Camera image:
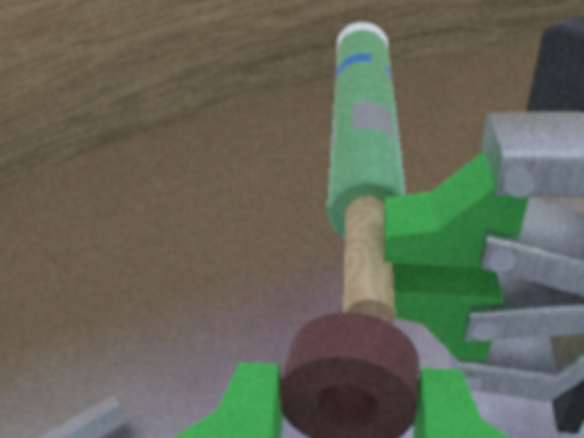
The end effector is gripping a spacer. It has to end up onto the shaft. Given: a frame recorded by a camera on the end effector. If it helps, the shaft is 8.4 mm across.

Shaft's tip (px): (369, 318)
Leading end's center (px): (354, 360)
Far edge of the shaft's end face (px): (369, 336)
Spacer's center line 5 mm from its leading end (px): (350, 385)
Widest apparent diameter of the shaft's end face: 51 px
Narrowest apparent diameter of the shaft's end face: 37 px
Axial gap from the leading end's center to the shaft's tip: 11.8 mm
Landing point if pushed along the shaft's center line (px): (354, 306)
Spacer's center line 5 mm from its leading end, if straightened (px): (353, 386)

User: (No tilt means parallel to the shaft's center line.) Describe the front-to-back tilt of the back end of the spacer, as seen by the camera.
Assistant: Leaning toward the camera

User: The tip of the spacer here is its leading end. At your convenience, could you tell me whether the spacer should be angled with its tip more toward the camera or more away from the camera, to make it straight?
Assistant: Toward

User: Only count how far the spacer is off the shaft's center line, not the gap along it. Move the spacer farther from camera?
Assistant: Yes

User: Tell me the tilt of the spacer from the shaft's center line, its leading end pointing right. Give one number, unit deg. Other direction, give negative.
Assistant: +6

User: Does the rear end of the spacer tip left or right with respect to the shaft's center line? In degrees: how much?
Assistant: Left, 6 degrees
